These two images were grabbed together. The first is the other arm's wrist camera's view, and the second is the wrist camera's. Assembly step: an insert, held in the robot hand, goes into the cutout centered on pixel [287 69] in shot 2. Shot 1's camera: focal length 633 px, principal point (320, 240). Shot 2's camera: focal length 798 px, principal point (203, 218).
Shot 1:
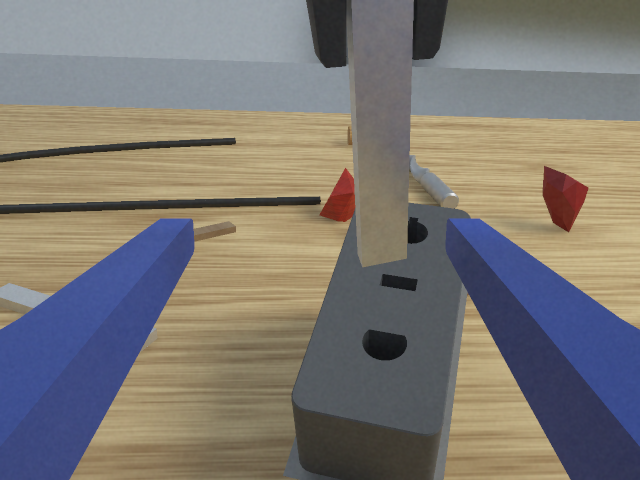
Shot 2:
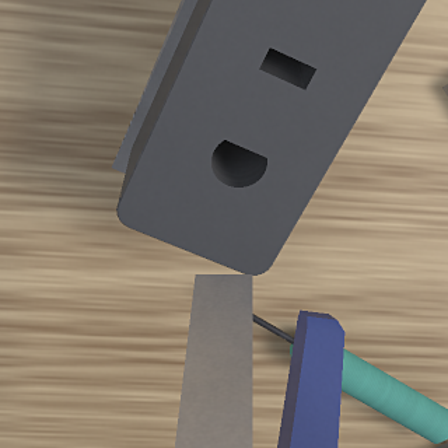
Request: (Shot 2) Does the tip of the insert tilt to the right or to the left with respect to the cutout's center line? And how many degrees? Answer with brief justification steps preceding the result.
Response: Tip at (224, 284)
30 mm back along its center line: (217, 395)
If it were straight, that would be at (225, 395)
The difference has a component of 7.1 px to the left
At about 6.77 px/mm, that's 7.1 / 6.77 = 1.0 mm
Its rear end leans asin(1.0 / 30) = 2° that way, so its tip points to the right
=> Right, 2°

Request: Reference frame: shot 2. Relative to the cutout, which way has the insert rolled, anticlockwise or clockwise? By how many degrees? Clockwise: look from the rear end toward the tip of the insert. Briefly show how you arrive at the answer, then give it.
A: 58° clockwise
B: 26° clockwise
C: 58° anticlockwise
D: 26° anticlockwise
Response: Across its tip, its midline runs from (195, 284) to (252, 284)
Matched to the cutout, that would run from (198, 273) to (250, 295)
So it's rolled about 26° anticlockwise
=> D

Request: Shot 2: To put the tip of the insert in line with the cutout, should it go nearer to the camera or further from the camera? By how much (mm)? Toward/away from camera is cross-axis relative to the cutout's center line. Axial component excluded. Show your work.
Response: Shot 2: tip at (224, 284), cutout at (287, 69)
Shot 1: tip at (382, 256), cutout at (398, 282)
Let g be the gap along the axis, d the offset away from shot 2's camera, and s the offset to the right in shot 2
s ≈ -16.3 mm
In shot 2 it looks 34.2 mm out along the axis: 0.31 g + 0.94 d + 0.15 s = 34.2
In shot 1 it looks 5.6 mm out along the axis: 0.69 g - 0.66 d + 0.3 s = 5.6
Solving: g = 39.9 mm, d = 25.8 mm
=> Nearer, 25.8 mm

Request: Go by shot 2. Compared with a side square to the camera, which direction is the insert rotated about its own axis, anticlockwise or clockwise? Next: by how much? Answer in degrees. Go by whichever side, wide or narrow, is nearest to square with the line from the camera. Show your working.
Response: Across its tip, its midline runs from (195, 284) to (252, 284)
Square to the camera, that would run from (195, 282) to (252, 286)
So it's rolled about 4° anticlockwise
=> Anticlockwise, 4°
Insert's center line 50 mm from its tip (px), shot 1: (379, 50)
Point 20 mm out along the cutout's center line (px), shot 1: (401, 233)
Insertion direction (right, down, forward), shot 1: [0.04, 0.73, 0.68]
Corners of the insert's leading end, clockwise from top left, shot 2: (195, 274), (252, 274), (253, 295), (196, 294)
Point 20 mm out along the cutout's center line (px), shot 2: (295, 102)
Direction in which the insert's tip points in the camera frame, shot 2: [0.06, -0.47, 0.88]
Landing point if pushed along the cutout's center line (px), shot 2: (223, 187)
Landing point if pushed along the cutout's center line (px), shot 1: (378, 362)
